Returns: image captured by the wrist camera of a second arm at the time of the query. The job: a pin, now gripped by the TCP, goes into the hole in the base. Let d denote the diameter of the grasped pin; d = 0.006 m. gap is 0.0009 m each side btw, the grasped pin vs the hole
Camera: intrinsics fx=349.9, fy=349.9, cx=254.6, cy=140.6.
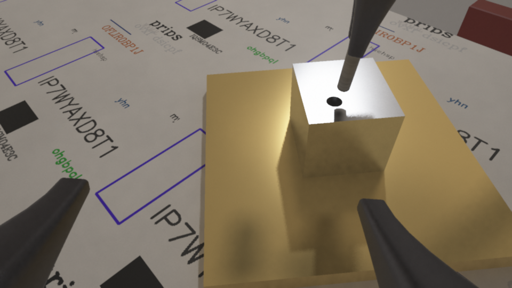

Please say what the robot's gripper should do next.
Swing the pin's top 4° left and 13° away from the camera, pivoting on its tip. Move the pin 2.9 mm left and 2.1 mm toward the camera. Then guide it straight in.
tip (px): [343, 86]
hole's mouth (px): [334, 101]
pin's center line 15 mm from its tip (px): [350, 64]
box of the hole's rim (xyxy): [326, 96, 342, 107]
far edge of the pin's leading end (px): [344, 82]
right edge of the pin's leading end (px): [349, 88]
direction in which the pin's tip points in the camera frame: [0.02, 0.49, 0.87]
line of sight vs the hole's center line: 50°
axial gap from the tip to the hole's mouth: 7.6 mm
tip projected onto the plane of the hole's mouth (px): [340, 99]
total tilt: 14°
